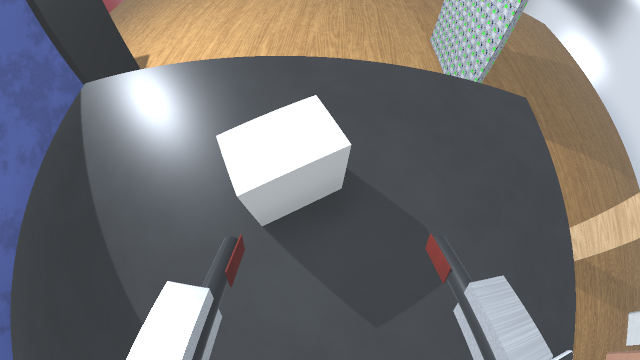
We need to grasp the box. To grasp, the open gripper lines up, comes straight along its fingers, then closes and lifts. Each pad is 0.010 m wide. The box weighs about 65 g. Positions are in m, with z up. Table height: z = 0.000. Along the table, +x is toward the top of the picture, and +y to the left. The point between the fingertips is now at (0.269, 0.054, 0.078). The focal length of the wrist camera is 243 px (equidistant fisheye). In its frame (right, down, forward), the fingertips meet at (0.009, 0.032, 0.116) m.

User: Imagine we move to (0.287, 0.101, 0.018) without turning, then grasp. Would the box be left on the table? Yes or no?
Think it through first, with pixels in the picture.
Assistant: Open fingertips: (211, 229) and (331, 234)
Their height above the table: 0.018 m
Way in: clear.
Between the pads: nothing. They close 0.009 m short of it.
Answer: Yes

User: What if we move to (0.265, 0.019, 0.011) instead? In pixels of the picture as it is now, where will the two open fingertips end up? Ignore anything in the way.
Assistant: (314, 264) and (431, 258)

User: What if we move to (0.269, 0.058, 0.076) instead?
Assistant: (237, 242) and (419, 242)

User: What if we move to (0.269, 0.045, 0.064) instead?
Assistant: (266, 246) and (431, 243)
